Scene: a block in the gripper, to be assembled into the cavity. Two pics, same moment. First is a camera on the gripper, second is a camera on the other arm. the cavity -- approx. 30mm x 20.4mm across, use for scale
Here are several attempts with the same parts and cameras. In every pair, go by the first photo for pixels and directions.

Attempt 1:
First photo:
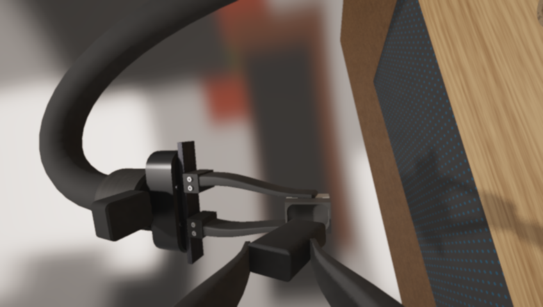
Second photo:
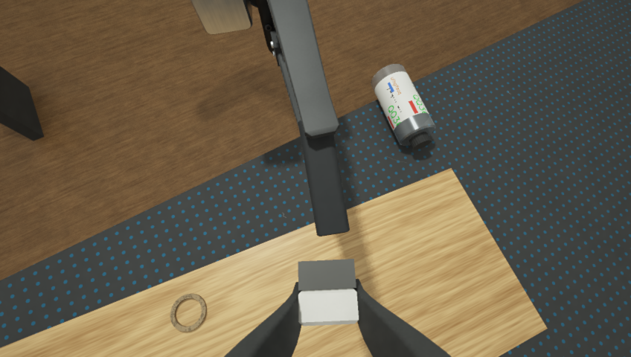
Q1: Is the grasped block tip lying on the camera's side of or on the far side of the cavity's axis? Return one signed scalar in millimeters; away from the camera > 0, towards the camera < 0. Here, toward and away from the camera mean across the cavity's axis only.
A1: 4

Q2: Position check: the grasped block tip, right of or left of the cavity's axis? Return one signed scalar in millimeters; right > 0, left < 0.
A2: 0

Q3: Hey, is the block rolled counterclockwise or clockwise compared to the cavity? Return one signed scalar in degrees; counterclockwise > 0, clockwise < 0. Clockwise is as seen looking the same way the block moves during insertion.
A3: 0

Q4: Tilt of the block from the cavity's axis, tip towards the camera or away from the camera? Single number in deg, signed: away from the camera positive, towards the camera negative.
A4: 6

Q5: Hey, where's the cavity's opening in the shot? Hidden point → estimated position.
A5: (307, 218)

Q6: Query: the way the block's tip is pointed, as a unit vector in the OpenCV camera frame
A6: [0.48, 0.01, 0.88]

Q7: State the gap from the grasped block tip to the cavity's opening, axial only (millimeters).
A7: 15

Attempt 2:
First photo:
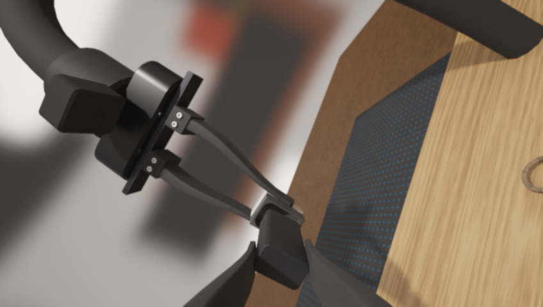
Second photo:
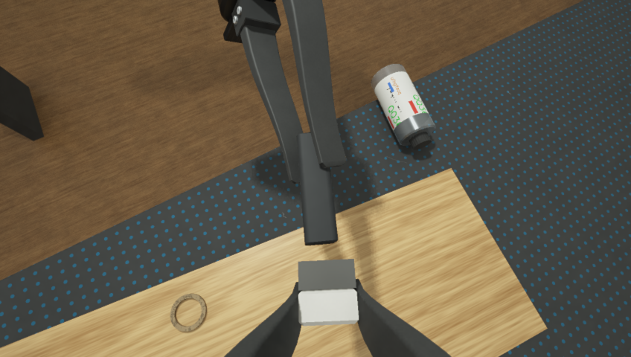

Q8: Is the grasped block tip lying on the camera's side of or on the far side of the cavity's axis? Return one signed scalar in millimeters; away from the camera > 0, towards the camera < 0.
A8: -2

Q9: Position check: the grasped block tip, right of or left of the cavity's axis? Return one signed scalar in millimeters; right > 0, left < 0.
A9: 1

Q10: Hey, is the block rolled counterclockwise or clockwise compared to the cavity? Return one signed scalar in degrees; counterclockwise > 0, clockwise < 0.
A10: 5

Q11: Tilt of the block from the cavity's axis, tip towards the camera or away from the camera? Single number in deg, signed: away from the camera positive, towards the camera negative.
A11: 4

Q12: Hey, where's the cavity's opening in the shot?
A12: (277, 222)

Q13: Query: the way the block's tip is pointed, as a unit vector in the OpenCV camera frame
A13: [0.00, -0.08, 1.00]

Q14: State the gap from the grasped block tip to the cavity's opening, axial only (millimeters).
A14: 8
